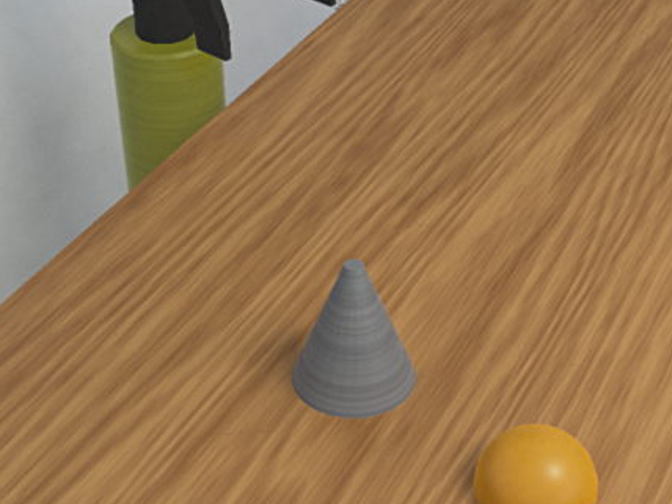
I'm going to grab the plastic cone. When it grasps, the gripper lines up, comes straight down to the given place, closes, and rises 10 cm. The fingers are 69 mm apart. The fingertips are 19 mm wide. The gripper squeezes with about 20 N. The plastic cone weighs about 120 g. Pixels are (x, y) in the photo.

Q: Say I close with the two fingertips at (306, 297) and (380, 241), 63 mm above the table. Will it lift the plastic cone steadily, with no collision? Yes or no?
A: No
